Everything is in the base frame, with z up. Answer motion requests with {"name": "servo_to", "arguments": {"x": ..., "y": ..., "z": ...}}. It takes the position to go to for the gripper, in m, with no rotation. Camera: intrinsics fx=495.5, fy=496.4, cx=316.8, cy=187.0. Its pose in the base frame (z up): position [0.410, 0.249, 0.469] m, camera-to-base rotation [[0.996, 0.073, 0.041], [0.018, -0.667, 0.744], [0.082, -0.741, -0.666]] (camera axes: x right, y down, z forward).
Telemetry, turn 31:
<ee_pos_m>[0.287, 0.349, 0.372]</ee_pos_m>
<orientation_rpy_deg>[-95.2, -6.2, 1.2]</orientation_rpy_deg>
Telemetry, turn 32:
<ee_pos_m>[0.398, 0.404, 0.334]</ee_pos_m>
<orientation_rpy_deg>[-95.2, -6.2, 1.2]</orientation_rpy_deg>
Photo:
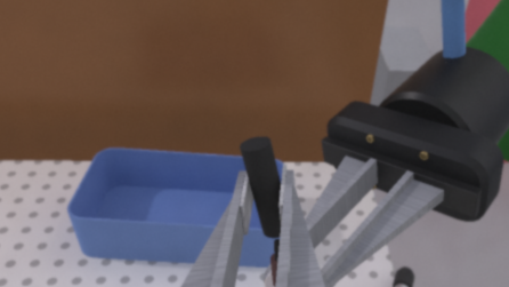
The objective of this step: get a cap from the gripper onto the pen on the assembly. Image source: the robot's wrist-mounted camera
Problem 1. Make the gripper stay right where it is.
{"name": "servo_to", "arguments": {"x": 0.398, "y": 0.404, "z": 0.334}}
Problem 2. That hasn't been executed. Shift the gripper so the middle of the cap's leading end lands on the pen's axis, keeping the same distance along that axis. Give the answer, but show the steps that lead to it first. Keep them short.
Now at [0.398, 0.404, 0.334]
Move by [0.000, -0.001, 0.000]
x: 0.398 + 0.000 = 0.398
y: 0.404 - 0.001 = 0.403
z: 0.334 + 0.000 = 0.334
So: {"name": "servo_to", "arguments": {"x": 0.398, "y": 0.403, "z": 0.334}}
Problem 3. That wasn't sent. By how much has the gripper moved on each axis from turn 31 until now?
[0.111, 0.055, -0.038]
